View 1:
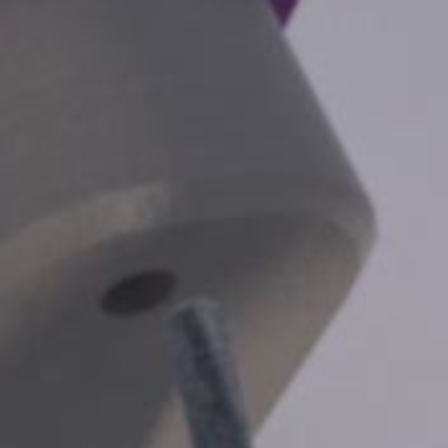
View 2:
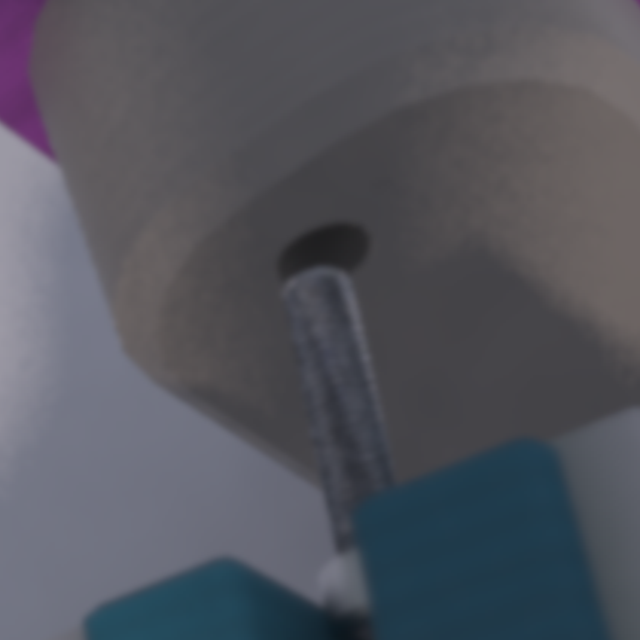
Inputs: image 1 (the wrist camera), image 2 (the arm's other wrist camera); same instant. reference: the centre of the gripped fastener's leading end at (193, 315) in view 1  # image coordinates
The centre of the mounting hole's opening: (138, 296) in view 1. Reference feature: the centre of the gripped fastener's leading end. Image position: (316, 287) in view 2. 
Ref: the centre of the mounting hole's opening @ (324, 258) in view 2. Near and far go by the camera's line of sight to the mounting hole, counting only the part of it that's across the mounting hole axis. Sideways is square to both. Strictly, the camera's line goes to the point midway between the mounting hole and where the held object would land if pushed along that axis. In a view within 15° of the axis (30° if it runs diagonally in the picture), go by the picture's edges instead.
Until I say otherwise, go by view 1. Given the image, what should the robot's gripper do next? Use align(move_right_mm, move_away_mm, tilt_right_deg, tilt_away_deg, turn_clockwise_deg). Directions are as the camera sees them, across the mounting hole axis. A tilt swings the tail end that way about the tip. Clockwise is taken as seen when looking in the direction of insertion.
align(-2.2, 3.4, 8, 5, 0)
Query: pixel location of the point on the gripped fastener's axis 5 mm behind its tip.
(210, 394)
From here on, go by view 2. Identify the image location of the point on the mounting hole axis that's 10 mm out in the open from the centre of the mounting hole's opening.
(399, 422)
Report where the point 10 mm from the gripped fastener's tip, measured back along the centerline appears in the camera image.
(358, 480)
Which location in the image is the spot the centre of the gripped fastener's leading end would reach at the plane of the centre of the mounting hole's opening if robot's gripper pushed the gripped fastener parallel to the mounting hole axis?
(286, 218)
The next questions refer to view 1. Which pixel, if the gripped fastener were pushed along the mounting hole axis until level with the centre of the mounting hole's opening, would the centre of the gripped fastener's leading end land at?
(166, 251)
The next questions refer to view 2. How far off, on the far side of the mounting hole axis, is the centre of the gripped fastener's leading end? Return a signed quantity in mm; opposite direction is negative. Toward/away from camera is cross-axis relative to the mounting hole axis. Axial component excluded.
-4.0
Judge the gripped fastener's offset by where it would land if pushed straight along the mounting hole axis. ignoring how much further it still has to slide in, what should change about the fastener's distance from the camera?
make it farther
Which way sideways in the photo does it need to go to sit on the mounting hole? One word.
right
